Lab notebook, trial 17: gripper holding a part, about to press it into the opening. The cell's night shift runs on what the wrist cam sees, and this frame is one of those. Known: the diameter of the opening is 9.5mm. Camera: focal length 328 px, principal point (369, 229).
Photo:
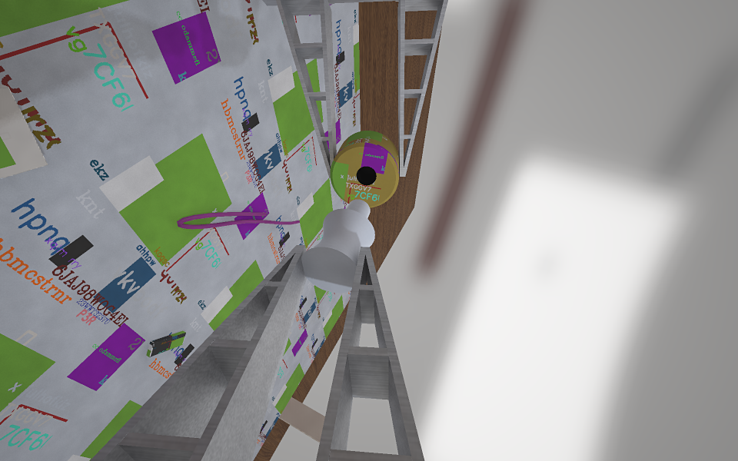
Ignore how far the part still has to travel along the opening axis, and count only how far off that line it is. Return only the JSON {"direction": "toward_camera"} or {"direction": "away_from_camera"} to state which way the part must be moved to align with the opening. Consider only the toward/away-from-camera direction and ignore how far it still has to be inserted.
{"direction": "toward_camera"}
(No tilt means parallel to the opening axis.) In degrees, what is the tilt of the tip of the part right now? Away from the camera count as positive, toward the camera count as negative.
-9.0°
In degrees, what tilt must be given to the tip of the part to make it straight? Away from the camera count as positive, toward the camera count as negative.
+9.0°
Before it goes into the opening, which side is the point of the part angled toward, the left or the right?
It's angled toward the right.
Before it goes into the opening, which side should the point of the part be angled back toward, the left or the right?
It should be angled back toward the left.
